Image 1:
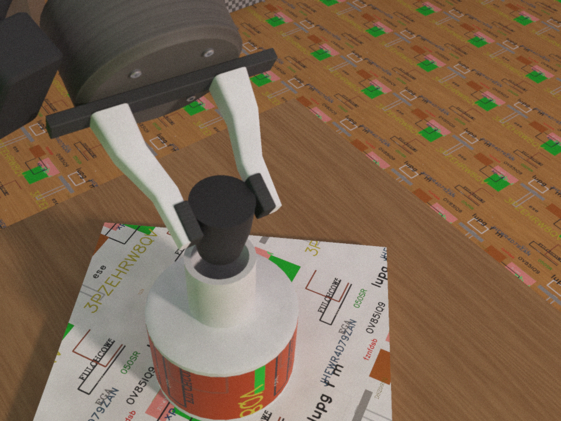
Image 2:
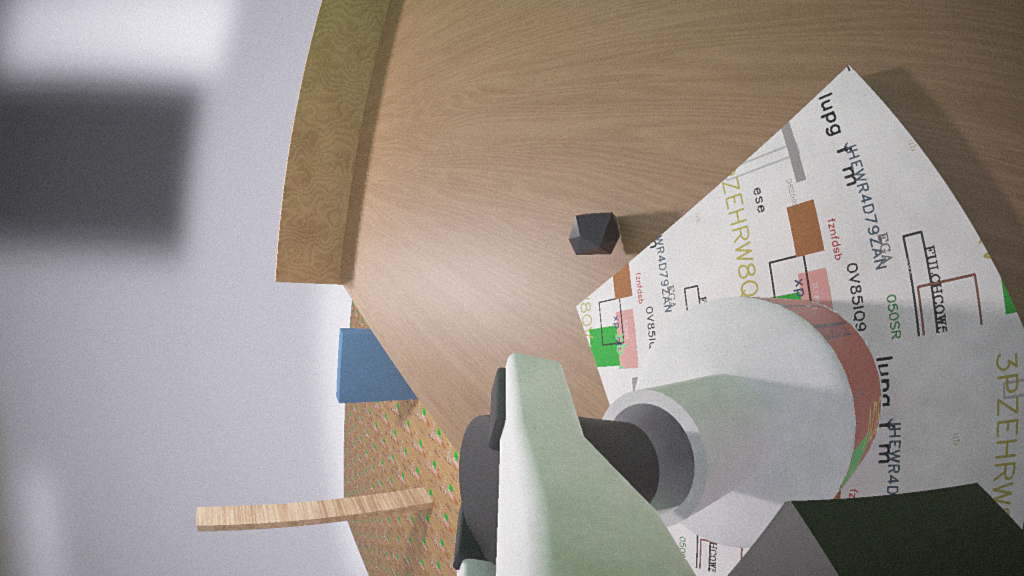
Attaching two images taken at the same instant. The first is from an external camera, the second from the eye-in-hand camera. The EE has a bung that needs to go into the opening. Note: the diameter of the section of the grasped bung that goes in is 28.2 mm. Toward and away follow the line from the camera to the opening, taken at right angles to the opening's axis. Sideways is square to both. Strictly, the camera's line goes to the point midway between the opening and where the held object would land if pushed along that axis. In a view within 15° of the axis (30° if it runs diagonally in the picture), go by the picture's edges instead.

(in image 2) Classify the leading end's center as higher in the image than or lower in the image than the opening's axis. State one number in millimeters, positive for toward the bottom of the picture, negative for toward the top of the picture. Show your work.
Leading end at (625, 467), opening at (646, 460)
Gap along the axis ≈ 7.4 mm
Pushed straight in, it lands at (646, 460)
Its miss has a component of 0.0 px toward the top of the picture
Scale that way ≈ 3.98 px/mm
Offset = 0.0 / 3.98 = 0.0 mm
Answer: 0.0
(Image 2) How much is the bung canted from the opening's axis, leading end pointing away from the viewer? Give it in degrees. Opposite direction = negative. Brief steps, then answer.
If it were straight, the bung would be seen about 45° from end-on
It's seen about 49° from end-on
Its tail end leans 49 - 45 = 4° away from the viewer, so its leading end points toward the viewer
Answer: -4
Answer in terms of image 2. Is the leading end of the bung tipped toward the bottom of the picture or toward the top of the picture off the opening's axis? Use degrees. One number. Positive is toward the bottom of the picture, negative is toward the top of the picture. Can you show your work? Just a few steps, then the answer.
Leading end at (625, 467)
30 mm back along its center line: (510, 487)
If it were straight, that would be at (518, 499)
The difference has a component of 13.9 px toward the top of the picture
At about 5.0 px/mm, that's 13.9 / 5.0 = 2.8 mm
Its tail end leans asin(2.8 / 30) = 5° that way, so its leading end points toward the bottom of the picture
Answer: +5
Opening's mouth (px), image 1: (220, 256)
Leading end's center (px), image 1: (219, 246)
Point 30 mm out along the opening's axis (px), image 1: (218, 214)
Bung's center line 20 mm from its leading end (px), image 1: (221, 221)
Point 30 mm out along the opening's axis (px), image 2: (549, 491)
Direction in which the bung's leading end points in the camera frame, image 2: [0.89, 0.08, 0.45]
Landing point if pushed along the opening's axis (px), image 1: (220, 256)
